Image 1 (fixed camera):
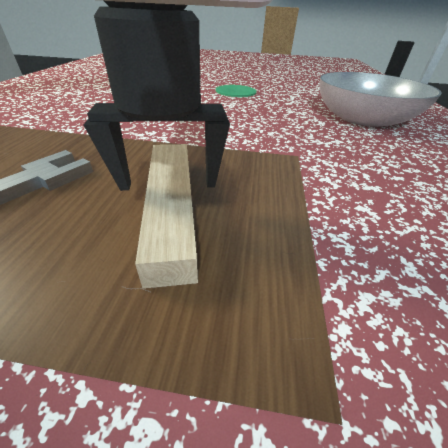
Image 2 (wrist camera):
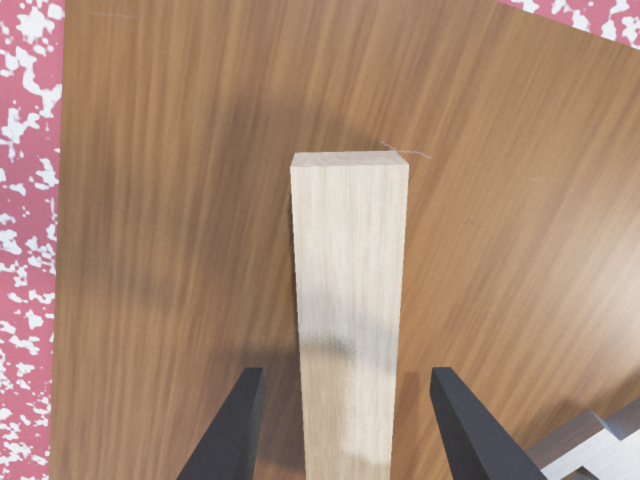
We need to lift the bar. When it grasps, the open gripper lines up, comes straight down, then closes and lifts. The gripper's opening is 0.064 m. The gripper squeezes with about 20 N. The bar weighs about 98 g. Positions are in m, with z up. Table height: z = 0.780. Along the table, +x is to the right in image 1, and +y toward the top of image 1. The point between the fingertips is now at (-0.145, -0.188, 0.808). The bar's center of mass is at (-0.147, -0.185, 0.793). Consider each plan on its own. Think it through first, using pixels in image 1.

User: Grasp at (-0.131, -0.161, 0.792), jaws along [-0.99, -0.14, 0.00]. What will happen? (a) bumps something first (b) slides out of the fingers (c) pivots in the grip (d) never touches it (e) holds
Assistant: Open fingertips: (156, 186) and (222, 183)
Their height above the table: 0.012 m
Way in: a finger hits the bar at (148, 177).
Answer: a

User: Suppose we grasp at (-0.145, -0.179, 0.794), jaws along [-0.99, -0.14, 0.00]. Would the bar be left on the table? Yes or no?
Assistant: Open fingertips: (136, 195) and (207, 192)
Their height above the table: 0.014 m
Way in: clear.
The fingers overlap it by 0.012 m from their tips.
Width at the pads: 0.036 m
Once gripped, the pads press on it head-on.
Weight: about 98 g
Center of mass: (170, 197), 0.005 m horizontally from the middle of where it's gripped
The pads can hold that.
Answer: No
